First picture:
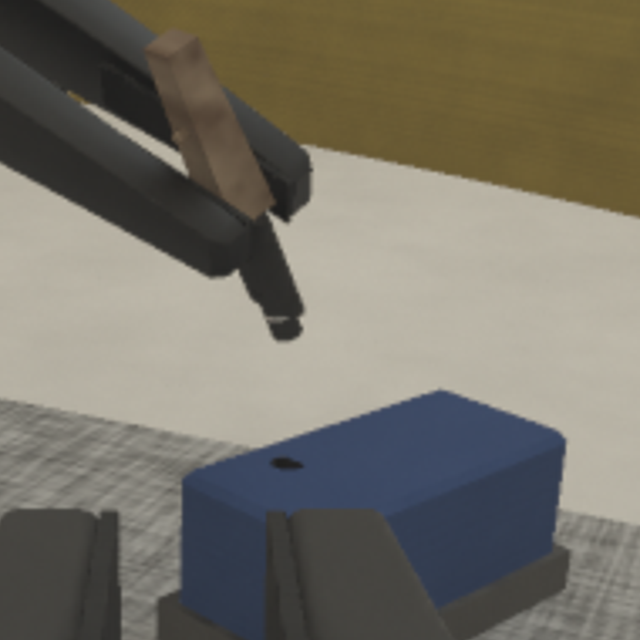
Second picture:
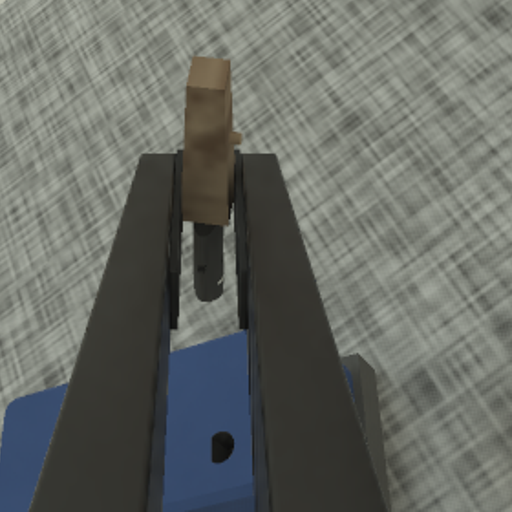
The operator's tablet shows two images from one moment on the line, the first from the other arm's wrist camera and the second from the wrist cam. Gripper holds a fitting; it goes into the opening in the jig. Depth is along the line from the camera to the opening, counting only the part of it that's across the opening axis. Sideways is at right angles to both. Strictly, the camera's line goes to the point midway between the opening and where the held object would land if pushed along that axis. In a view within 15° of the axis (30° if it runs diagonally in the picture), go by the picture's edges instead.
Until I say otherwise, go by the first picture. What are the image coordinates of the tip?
(288,331)
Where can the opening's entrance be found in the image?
(287,463)
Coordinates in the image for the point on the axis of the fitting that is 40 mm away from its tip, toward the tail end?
(192,95)
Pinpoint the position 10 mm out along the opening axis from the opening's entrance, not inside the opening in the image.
(290,403)
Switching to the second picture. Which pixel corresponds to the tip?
(208,289)
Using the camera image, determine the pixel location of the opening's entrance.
(220,447)
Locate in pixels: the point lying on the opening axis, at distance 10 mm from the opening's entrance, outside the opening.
(189,424)
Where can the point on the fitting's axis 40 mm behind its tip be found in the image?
(208,115)
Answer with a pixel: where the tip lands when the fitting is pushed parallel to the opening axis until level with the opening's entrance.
(288,363)
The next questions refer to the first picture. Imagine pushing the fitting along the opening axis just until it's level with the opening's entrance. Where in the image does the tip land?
(279,509)
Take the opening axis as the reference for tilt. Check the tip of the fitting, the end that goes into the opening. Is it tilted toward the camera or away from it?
Away from it
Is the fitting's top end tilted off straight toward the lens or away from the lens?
Toward the lens, 24 degrees.
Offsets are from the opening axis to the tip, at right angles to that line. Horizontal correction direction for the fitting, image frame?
right
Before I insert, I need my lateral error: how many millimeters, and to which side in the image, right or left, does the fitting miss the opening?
0.9 mm, left
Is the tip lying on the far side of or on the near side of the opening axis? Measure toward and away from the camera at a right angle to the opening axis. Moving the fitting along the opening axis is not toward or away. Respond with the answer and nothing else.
Near side
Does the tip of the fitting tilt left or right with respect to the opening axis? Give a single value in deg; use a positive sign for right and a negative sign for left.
19
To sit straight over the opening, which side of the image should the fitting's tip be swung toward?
Left
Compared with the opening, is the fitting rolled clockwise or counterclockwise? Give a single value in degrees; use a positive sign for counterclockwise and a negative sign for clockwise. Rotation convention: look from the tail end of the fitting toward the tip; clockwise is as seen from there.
-8
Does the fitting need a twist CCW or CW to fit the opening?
It needs an 8° twist CCW.
